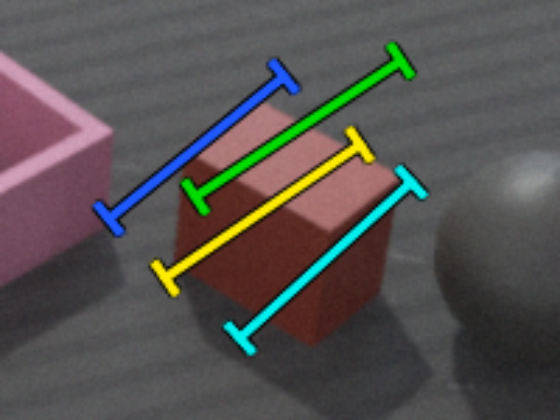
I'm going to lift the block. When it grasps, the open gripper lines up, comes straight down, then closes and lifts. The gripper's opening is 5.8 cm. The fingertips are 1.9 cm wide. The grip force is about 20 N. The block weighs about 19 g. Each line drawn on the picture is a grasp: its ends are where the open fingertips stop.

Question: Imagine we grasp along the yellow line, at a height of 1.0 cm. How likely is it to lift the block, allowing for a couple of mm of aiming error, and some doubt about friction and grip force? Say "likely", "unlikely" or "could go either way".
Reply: likely
